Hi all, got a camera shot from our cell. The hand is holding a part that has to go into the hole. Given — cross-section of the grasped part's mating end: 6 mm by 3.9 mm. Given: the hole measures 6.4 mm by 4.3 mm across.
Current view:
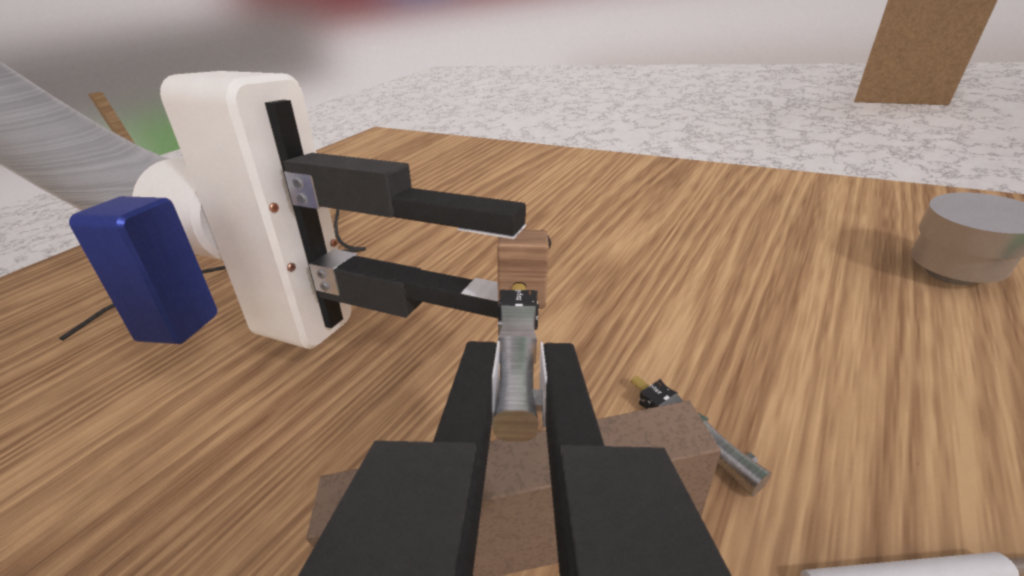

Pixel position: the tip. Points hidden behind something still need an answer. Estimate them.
(518, 286)
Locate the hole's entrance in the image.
(519, 286)
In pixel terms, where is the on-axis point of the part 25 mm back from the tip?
(518, 319)
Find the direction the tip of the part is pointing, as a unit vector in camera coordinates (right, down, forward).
[0.03, -0.51, 0.86]
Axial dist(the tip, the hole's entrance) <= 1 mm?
Yes
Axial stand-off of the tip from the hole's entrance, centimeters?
0.07 cm
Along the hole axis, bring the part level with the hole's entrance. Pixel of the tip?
(518, 286)
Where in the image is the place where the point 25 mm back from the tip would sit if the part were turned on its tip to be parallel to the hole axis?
(518, 319)
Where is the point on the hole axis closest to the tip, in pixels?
(519, 286)
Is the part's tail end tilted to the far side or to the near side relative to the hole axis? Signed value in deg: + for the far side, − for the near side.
0
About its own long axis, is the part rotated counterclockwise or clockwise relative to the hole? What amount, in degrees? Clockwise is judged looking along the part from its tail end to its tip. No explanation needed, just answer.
0°
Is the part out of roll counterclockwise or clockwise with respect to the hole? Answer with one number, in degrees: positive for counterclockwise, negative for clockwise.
0
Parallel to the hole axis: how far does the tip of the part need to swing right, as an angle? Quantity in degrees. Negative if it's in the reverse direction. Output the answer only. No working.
0
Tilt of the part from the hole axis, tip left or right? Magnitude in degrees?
0°
